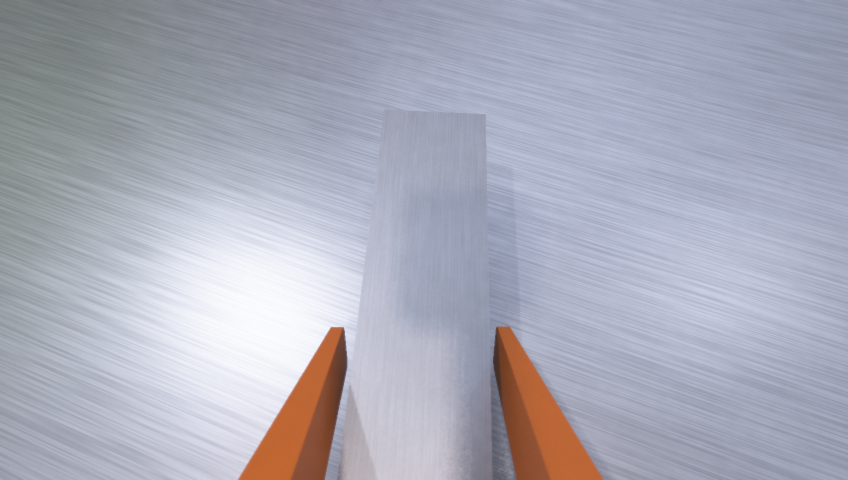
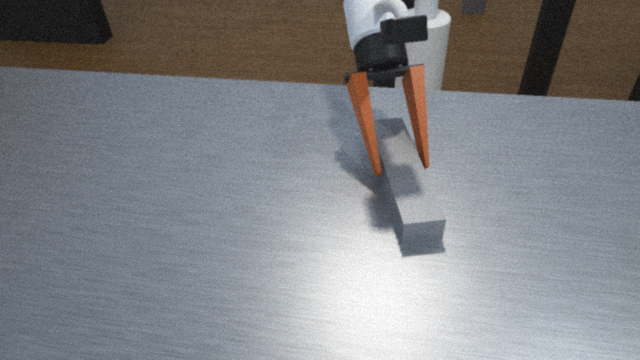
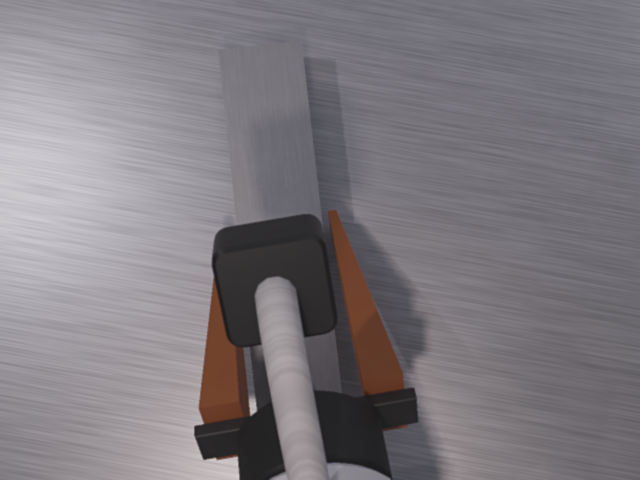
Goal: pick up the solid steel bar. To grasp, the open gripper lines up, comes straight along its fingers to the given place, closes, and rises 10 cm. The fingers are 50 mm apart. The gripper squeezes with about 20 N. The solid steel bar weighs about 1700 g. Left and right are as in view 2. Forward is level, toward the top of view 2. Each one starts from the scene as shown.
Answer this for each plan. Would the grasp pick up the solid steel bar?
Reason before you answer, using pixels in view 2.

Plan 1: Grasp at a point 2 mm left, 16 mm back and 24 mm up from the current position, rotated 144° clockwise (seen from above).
Open fingertips: [388, 175] and [417, 153]
Their height above the table: 39 mm
Way in: clear.
Between the pads: nothing. They close 5 mm to the side of it.
Answer: No.

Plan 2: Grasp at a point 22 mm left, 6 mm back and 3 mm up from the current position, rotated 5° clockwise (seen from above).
Open fingertips: [360, 176] and [405, 172]
Their height above the table: 18 mm
Way in: a finger hits the solid steel bar at [401, 150].
Answer: No.
